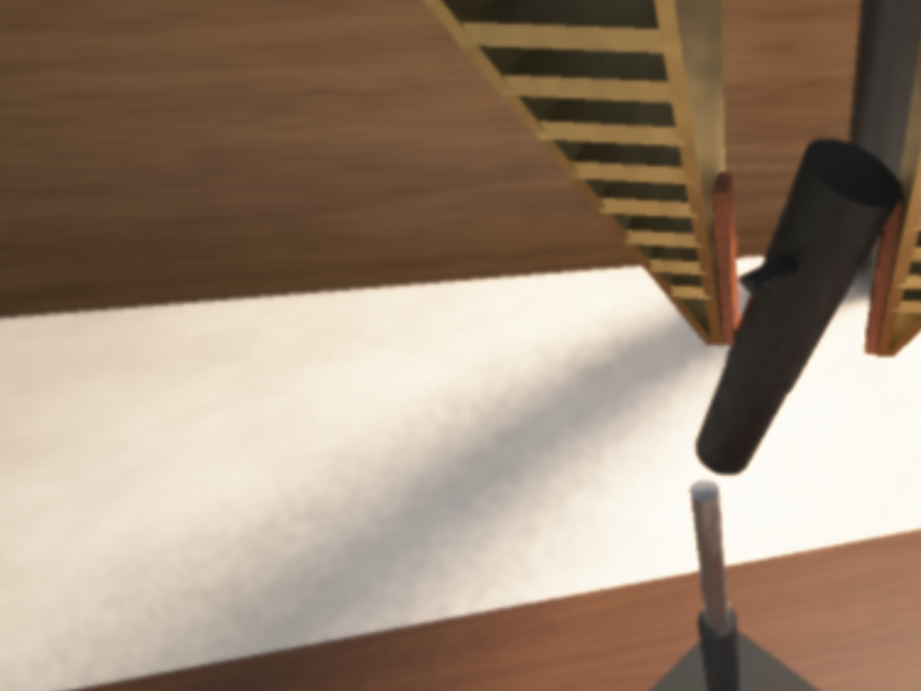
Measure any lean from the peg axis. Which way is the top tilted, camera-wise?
Toward the camera.

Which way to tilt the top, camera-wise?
Away from the camera.

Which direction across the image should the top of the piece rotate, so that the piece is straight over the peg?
Left

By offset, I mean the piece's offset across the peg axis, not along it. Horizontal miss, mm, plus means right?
4.1 mm
